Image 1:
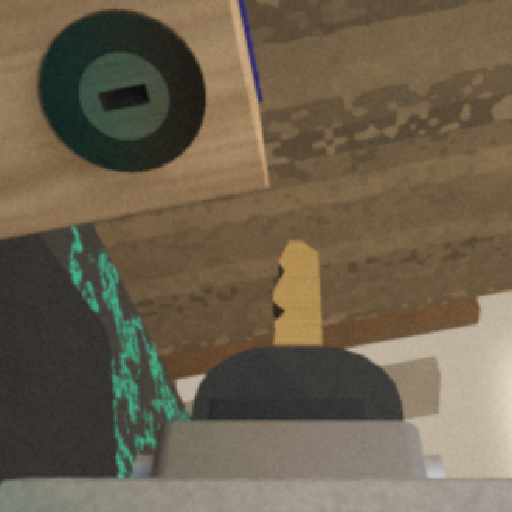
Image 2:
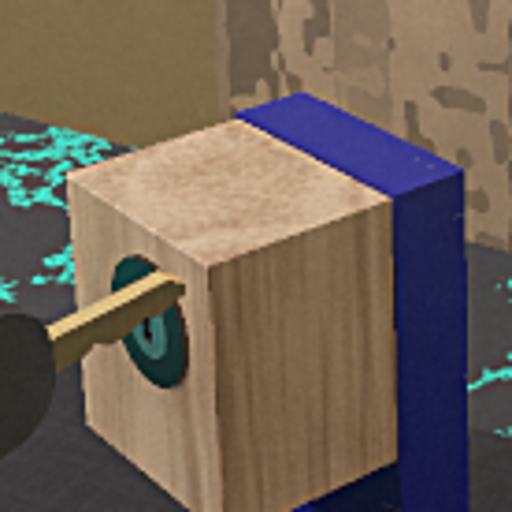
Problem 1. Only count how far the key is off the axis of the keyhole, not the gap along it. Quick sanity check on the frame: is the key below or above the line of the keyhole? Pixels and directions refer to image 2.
Above
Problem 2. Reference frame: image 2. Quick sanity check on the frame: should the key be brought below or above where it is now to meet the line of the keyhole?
Below
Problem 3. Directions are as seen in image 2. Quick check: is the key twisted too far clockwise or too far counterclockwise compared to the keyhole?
clockwise
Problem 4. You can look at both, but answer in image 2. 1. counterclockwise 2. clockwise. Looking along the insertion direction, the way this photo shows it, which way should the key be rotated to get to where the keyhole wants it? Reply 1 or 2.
1
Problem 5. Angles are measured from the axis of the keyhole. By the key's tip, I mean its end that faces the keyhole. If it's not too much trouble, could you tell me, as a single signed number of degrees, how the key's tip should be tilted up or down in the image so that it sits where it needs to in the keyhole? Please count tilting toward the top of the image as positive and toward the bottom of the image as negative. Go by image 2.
-6°
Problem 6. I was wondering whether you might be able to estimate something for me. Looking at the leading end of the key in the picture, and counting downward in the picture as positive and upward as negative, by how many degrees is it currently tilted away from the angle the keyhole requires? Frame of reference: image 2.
-6°
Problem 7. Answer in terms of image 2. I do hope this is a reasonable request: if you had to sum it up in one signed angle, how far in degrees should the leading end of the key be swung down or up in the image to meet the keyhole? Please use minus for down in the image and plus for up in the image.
-6°
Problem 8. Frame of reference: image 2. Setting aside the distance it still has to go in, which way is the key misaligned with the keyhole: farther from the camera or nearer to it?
Nearer
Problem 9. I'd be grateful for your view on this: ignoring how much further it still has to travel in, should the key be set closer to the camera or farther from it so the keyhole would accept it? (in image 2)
farther
